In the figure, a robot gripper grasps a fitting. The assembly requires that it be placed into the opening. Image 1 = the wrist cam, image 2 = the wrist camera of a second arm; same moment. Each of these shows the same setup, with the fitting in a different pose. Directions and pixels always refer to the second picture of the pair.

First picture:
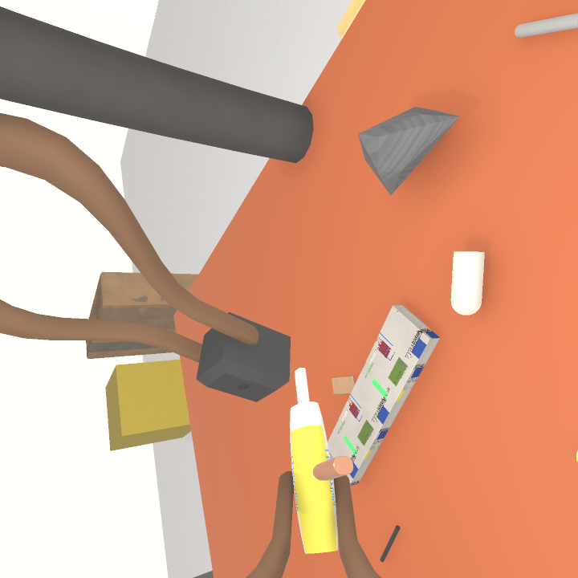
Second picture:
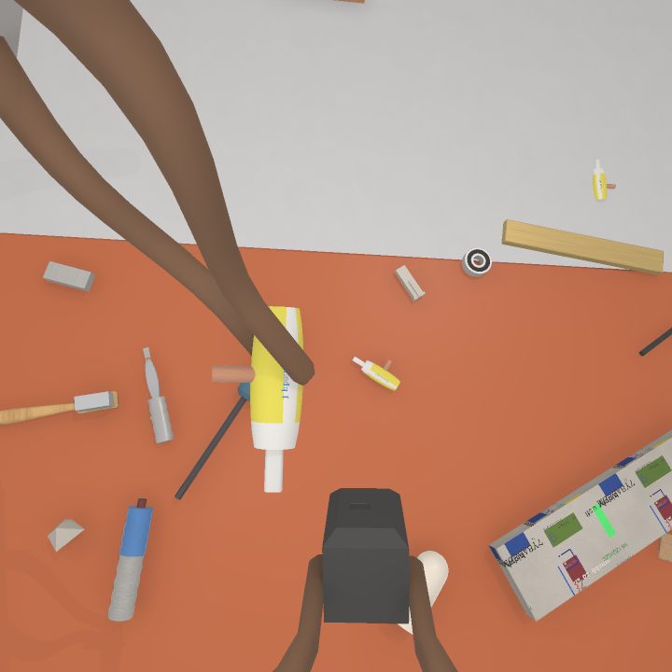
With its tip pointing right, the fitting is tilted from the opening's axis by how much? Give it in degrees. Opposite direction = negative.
-3

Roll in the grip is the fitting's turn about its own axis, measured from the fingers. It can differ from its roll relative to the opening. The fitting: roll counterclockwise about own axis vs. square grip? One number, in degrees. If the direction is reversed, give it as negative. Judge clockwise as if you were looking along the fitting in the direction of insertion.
-28

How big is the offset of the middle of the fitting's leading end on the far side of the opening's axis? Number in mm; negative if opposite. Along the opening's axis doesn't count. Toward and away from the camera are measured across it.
+7.0

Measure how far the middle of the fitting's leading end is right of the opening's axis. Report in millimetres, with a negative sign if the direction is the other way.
-16.6

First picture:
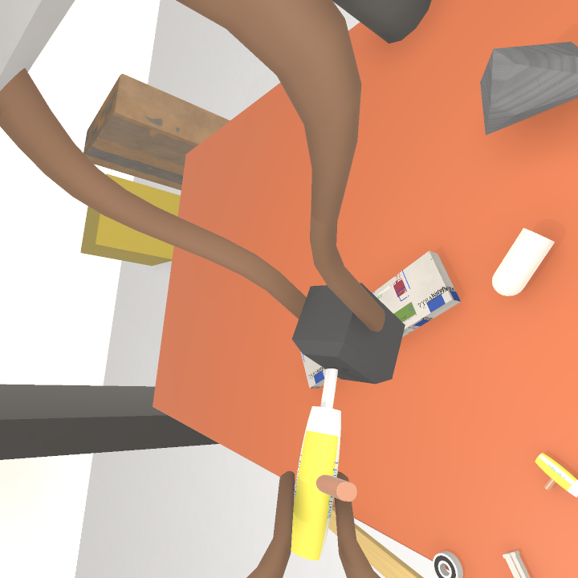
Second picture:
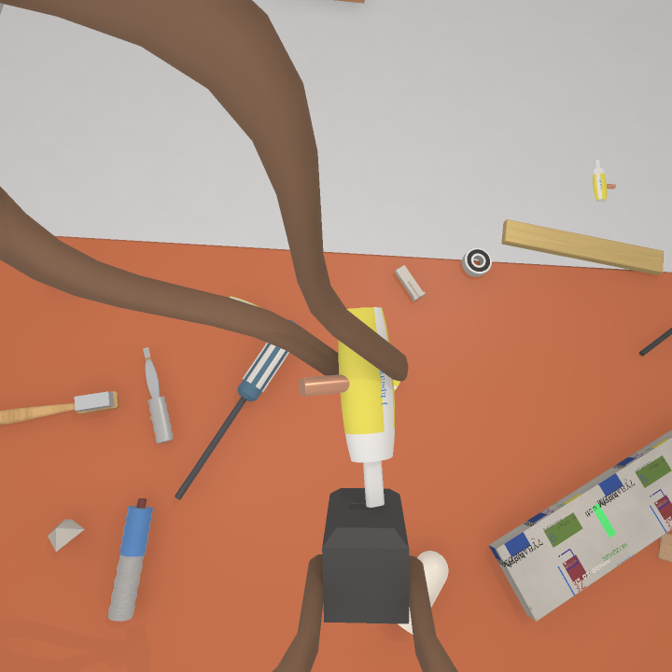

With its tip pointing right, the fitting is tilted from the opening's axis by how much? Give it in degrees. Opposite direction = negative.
+3

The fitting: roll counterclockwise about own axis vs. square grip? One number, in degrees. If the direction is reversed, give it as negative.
-27

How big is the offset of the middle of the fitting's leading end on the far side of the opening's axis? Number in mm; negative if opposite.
-0.1

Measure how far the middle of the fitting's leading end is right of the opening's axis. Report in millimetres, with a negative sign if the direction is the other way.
+2.9

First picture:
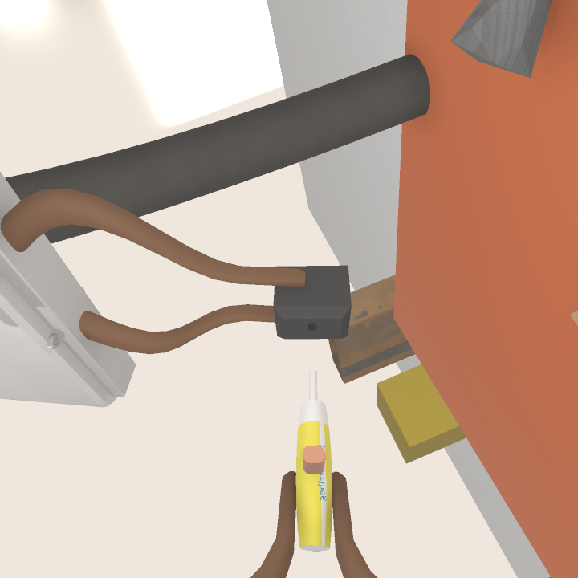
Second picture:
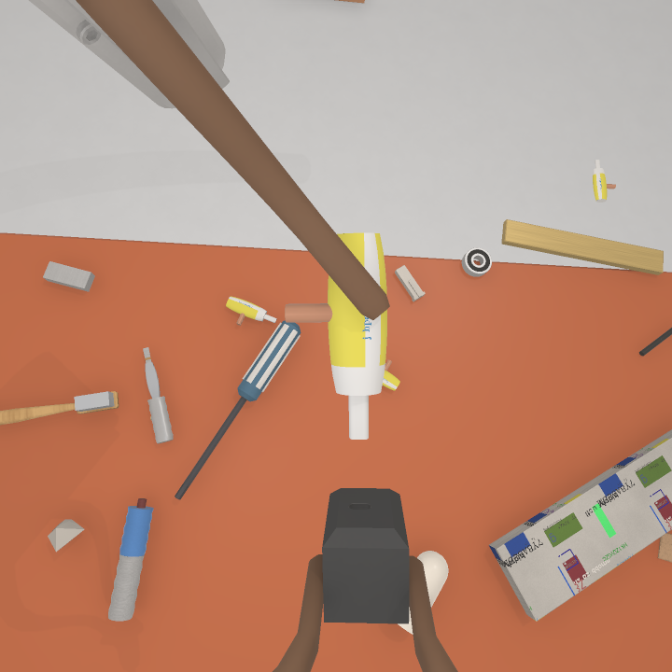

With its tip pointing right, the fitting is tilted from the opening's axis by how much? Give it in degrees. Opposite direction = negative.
0

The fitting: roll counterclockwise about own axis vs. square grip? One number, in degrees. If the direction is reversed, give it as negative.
0

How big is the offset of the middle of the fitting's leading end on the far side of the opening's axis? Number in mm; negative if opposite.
0.0

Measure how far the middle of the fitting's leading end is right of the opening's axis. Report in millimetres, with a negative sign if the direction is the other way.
0.0

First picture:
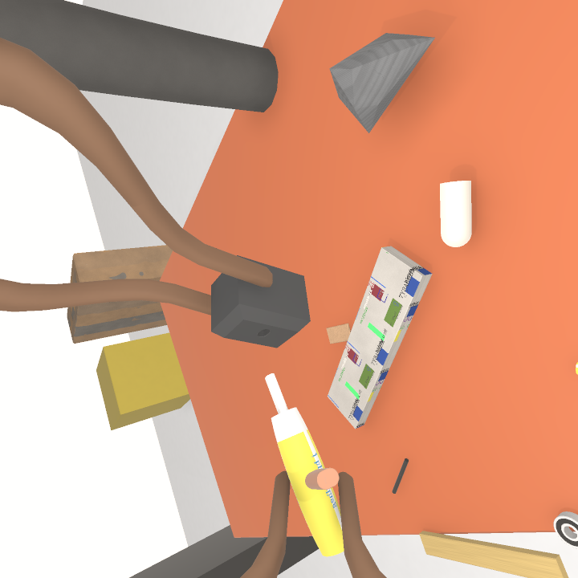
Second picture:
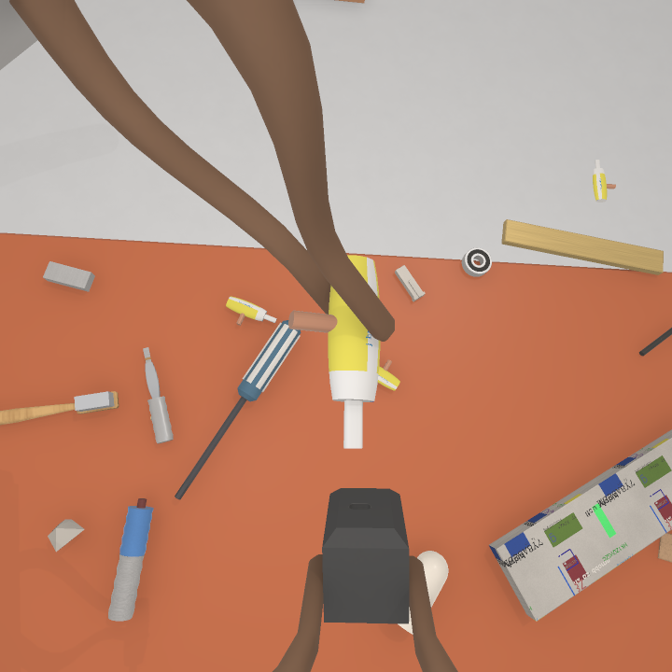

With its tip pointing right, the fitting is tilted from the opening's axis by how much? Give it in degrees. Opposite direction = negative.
-1

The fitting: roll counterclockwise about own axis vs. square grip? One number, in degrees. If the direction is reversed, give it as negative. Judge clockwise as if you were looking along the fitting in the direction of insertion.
-18

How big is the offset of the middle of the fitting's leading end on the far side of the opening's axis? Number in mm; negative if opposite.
-0.1

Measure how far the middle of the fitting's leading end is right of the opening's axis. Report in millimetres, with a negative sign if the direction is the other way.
-1.1
